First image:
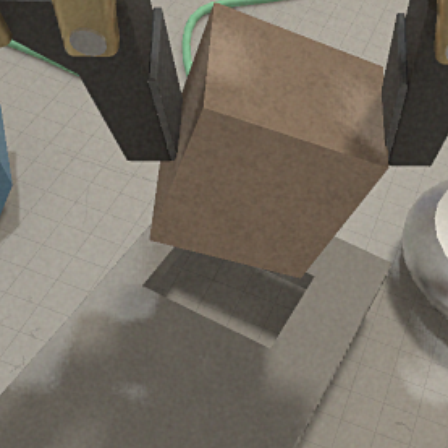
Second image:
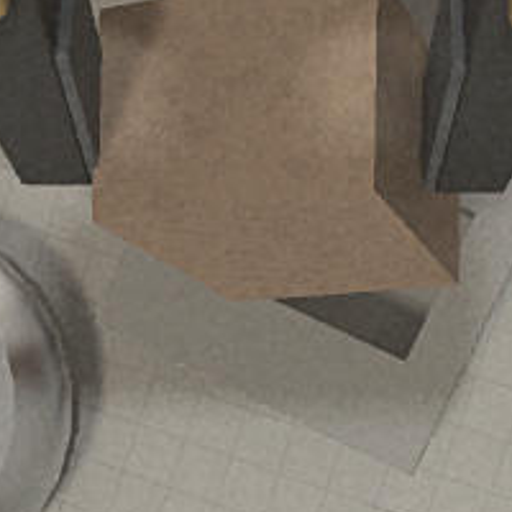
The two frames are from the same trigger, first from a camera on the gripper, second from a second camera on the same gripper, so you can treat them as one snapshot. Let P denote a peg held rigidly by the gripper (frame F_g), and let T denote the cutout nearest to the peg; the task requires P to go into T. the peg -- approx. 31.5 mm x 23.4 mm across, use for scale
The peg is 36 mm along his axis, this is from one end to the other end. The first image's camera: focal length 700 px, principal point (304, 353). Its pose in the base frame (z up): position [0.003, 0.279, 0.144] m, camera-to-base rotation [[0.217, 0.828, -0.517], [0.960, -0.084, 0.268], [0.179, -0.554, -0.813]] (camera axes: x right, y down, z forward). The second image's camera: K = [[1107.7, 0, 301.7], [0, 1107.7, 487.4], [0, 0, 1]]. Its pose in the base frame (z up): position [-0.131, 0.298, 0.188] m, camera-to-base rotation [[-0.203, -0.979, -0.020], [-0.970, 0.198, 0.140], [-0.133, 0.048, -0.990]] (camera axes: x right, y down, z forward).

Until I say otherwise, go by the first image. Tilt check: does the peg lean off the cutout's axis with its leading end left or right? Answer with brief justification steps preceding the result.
Leading end at (231, 212)
30 mm back along its center line: (287, 111)
If it were straight, that would be at (248, 86)
The difference has a component of 42.2 px right
At about 5.89 px/mm, that's 42.2 / 5.89 = 7.2 mm
Its rear end leans asin(7.2 / 30) = 14° that way, so its leading end points left
=> Left
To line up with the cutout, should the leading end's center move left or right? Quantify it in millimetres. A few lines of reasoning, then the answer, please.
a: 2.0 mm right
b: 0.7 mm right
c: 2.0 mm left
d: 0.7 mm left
Leading end at (231, 212), cutout at (231, 280)
Gap along the axis ≈ 22.8 mm
Pushed straight in, it lands at (222, 283)
Its miss has a component of 8.6 px left
Scale that way ≈ 4.32 px/mm
Offset = 8.6 / 4.32 = 2.0 mm
=> a
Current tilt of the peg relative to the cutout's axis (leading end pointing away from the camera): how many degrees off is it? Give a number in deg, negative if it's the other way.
7
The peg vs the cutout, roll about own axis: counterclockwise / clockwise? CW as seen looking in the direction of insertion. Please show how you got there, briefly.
Across its leading end, its midline runs from (155, 191) to (301, 232)
Matched to the cutout, that would run from (167, 167) to (294, 257)
So it's rolled about 26° counterclockwise
=> Counterclockwise
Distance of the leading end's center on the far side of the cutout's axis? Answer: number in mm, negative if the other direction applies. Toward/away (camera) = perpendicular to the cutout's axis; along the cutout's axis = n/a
-1.1
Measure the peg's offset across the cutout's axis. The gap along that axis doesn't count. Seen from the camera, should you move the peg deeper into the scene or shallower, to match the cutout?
Deeper
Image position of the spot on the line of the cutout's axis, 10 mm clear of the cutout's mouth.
(235, 252)
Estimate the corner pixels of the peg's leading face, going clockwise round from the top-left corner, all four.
(162, 146), (302, 188), (300, 278), (149, 240)
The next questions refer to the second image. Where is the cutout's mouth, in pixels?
(344, 243)
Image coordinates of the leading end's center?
(343, 206)
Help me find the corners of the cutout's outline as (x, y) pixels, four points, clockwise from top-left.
(283, 126), (476, 213), (405, 361), (216, 273)
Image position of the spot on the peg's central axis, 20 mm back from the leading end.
(287, 152)
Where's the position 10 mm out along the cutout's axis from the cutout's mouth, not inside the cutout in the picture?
(337, 232)
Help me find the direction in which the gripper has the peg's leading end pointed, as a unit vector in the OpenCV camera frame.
[0.36, 0.08, 0.93]
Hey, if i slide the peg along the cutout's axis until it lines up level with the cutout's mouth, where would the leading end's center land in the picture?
(357, 237)
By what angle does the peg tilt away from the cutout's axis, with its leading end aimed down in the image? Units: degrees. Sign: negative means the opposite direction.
7
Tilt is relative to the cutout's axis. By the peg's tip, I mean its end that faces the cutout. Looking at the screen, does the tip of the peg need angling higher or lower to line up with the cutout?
Higher
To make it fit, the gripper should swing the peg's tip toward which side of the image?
Left
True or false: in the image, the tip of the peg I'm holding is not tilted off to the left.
True
